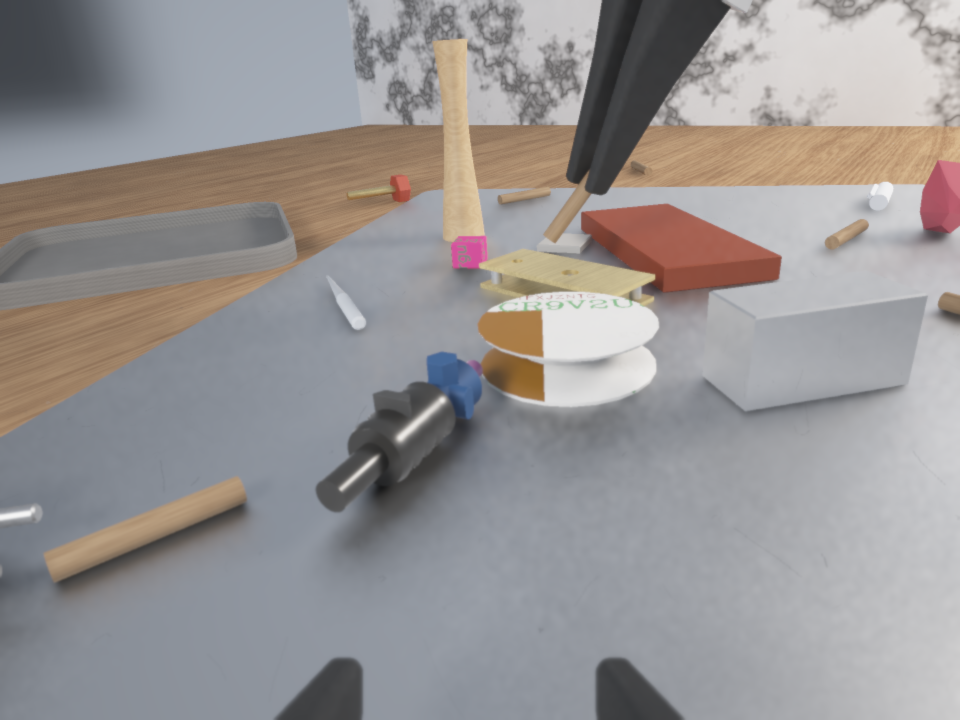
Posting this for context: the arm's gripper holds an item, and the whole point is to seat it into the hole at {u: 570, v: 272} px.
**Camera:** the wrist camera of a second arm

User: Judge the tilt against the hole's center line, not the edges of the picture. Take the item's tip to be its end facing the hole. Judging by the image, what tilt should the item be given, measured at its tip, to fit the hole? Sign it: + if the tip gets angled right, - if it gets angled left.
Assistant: 37°
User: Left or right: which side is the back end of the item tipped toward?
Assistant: Right
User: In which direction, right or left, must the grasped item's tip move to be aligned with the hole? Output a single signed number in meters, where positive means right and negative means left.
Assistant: 0.009
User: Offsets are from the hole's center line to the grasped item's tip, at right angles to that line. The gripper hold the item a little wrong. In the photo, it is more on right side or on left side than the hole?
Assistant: Left side
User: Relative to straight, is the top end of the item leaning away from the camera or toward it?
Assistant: It leans 9 degrees away from the camera.
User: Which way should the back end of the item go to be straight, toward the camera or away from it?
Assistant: Toward the camera, by 9°.
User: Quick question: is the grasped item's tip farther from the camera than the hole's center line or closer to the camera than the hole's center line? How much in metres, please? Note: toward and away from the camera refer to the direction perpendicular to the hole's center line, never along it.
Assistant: Farther, 0.011 m
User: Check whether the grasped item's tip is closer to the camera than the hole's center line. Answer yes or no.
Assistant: No
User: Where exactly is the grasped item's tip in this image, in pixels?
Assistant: (549, 239)
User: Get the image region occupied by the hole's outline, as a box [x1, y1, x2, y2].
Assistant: [561, 269, 579, 275]
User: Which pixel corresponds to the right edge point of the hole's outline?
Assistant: (579, 272)
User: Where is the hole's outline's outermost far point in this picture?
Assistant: (569, 269)
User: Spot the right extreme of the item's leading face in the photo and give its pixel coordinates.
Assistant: (555, 243)
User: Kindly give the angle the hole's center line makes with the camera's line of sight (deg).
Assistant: 73°
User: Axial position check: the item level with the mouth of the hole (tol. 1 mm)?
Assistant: No
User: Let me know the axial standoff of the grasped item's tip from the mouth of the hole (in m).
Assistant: 0.012 m
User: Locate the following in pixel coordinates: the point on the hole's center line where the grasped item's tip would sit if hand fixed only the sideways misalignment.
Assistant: (569, 245)
